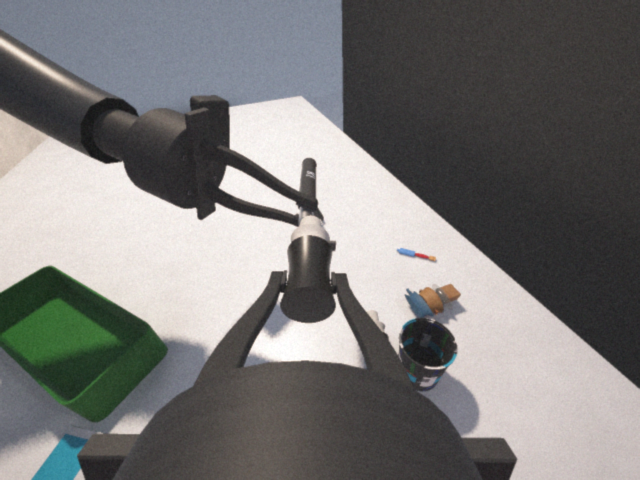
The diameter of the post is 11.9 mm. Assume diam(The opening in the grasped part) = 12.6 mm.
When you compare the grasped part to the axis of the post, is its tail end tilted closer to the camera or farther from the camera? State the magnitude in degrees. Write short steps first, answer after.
If it were straight, the grasped part would be seen about 34° from end-on
It's seen about 34° from end-on
Its tail end leans 34 - 34 = 0°
=> 0°
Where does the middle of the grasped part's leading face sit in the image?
[310, 224]
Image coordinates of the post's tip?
[305, 223]
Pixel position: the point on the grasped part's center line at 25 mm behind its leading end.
[310, 244]
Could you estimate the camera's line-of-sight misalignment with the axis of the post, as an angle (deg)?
34
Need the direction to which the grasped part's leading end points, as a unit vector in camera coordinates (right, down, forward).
[-0.01, -0.61, 0.79]
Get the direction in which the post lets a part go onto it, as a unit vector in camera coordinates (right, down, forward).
[-0.01, -0.61, 0.79]
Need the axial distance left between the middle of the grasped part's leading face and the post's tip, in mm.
0.2
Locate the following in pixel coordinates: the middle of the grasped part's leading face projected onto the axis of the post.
[305, 224]
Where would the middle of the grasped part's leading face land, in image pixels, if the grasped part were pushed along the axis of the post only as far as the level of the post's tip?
[310, 224]
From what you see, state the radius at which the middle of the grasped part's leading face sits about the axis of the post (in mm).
4.0
